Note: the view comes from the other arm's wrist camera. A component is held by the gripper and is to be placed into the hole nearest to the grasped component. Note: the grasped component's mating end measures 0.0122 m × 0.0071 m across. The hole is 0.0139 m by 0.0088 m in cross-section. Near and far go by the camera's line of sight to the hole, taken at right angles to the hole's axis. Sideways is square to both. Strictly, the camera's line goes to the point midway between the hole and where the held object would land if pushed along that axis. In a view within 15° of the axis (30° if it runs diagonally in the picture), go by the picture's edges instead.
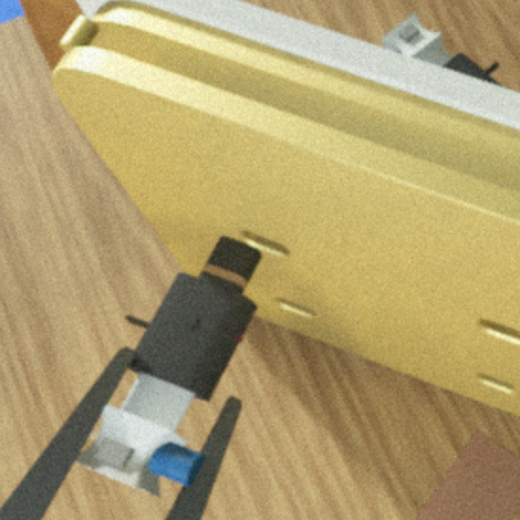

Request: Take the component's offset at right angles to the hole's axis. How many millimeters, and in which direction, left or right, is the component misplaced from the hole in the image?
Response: 5.2 mm, left
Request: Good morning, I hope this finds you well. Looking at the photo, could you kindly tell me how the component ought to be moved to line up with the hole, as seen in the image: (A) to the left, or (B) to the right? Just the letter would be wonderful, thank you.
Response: B
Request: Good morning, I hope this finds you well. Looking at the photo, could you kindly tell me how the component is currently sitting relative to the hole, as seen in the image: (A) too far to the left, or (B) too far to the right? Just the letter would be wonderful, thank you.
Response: A
